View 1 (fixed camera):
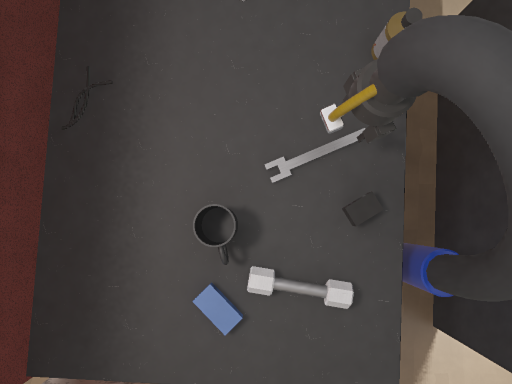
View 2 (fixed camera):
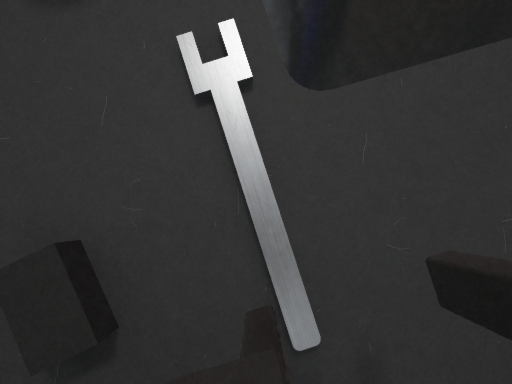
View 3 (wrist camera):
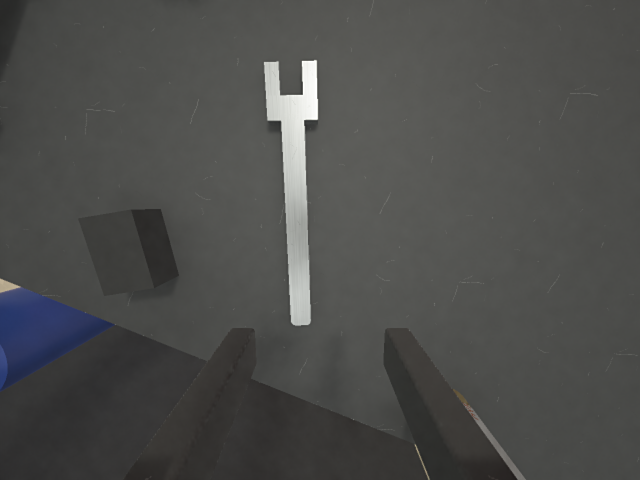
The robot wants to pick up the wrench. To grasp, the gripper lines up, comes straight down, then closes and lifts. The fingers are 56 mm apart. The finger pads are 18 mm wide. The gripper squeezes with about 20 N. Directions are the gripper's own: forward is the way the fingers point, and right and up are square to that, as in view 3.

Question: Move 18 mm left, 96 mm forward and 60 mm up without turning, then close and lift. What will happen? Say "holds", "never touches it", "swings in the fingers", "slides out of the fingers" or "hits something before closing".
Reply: holds
